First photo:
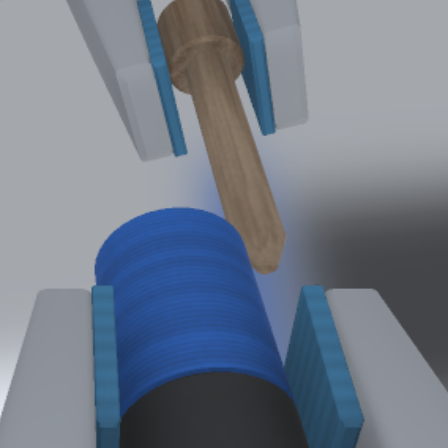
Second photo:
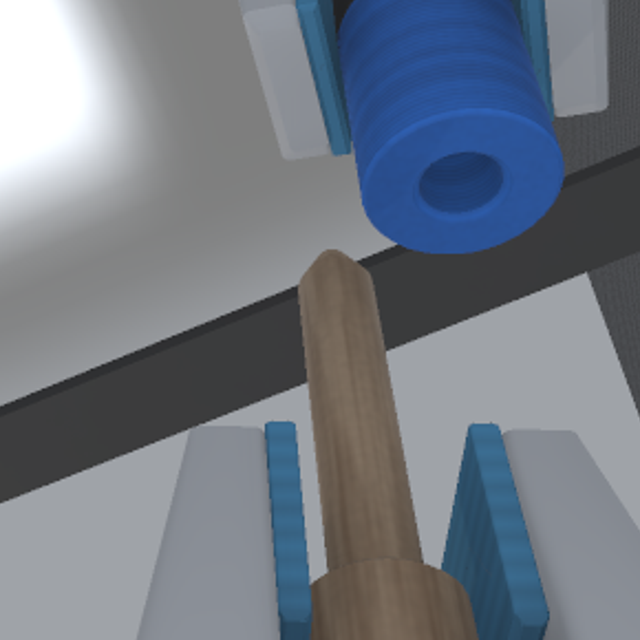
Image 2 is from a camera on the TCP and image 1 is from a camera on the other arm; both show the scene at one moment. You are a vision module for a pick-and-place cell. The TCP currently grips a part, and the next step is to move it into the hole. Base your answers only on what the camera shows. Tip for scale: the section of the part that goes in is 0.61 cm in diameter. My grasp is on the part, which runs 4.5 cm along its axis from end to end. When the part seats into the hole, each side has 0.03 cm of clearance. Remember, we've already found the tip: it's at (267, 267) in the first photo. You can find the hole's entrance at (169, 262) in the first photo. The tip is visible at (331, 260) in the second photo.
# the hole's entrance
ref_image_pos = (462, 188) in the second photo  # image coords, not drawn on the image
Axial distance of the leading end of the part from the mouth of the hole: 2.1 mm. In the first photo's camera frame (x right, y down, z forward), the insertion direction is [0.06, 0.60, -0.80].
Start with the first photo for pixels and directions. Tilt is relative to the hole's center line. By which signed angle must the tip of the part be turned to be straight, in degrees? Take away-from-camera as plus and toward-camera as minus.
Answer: -8°
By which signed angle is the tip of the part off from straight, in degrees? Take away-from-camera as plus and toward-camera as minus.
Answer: +8°
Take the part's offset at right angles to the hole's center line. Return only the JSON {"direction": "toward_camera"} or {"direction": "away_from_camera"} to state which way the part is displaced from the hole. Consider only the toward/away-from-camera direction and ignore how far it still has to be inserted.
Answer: {"direction": "away_from_camera"}
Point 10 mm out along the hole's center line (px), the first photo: (156, 202)
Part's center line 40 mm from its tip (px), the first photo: (199, 44)
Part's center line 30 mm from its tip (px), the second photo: (372, 548)
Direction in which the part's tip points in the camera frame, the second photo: [0.04, -0.60, 0.80]
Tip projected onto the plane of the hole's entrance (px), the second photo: (329, 243)
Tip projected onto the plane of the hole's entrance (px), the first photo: (271, 280)
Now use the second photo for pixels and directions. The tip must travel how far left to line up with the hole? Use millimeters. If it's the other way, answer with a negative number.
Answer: -11.4
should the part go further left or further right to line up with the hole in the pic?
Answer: further right
